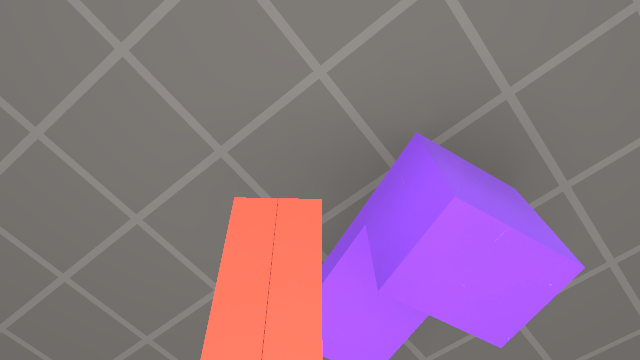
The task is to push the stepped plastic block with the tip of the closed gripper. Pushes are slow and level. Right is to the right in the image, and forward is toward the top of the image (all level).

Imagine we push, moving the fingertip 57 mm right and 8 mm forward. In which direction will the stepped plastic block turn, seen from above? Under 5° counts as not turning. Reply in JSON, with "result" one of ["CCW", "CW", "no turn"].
{"result": "CW"}
